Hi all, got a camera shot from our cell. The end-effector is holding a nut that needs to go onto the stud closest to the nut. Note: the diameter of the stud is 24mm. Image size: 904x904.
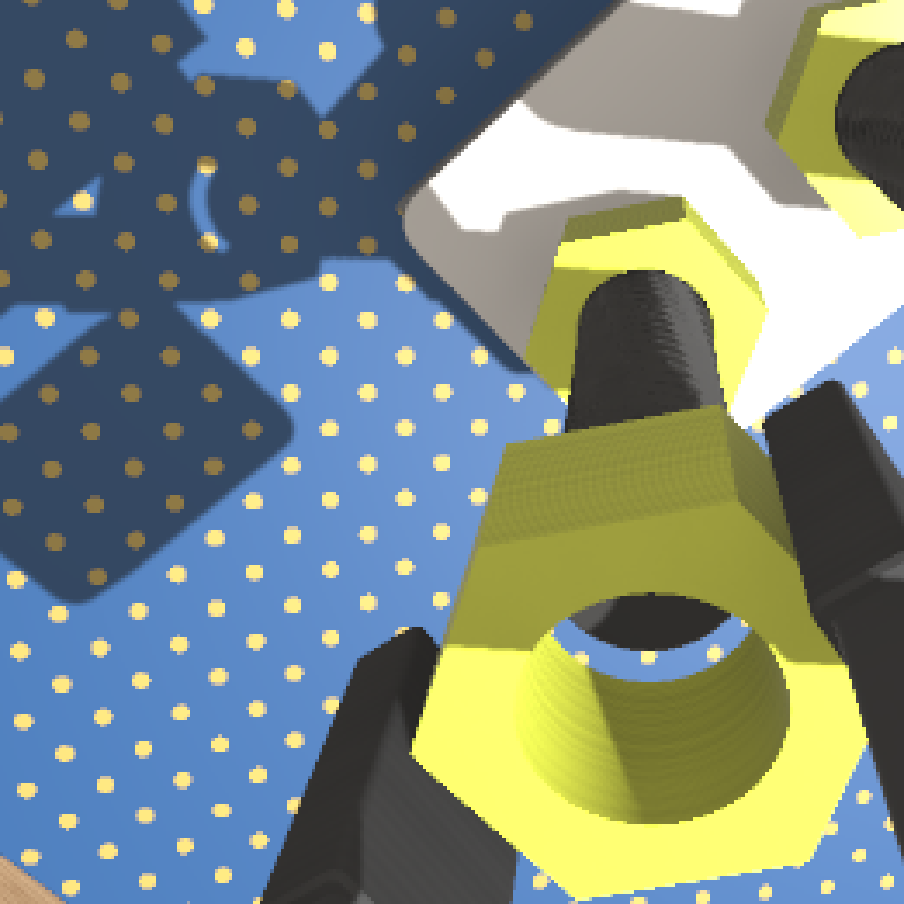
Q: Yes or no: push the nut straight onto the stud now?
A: Yes. It's lined up and straight, so guide it straight on.
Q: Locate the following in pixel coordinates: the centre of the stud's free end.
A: (648, 565)
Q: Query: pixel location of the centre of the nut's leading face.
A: (649, 584)
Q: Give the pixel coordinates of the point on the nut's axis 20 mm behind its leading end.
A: (651, 710)
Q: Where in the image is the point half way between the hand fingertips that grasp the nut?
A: (640, 598)
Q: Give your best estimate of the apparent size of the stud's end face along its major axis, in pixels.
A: 197 px
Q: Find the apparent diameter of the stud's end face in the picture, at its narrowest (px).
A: 172 px
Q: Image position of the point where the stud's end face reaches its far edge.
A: (650, 650)
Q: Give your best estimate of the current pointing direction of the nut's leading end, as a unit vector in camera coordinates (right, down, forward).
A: [0.00, -0.30, 0.95]
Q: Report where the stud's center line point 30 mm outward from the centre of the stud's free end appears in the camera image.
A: (651, 761)
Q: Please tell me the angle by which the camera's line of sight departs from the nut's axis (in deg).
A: 33 degrees
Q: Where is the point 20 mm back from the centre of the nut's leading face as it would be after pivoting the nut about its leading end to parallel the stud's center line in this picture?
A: (651, 710)
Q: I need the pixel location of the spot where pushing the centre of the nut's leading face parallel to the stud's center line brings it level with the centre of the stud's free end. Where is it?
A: (649, 566)
